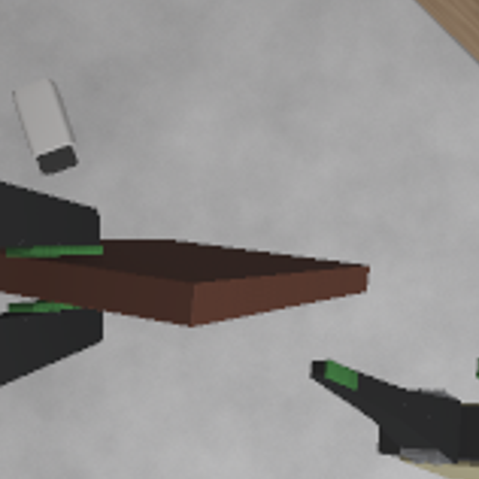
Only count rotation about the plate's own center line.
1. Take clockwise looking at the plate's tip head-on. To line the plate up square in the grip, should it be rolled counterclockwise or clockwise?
clockwise

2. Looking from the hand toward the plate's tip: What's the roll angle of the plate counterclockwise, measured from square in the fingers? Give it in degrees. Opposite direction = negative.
-9

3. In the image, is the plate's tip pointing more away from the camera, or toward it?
away

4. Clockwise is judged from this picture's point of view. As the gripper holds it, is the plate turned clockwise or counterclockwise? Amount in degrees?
clockwise, 9 degrees

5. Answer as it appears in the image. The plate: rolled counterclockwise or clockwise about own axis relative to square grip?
clockwise
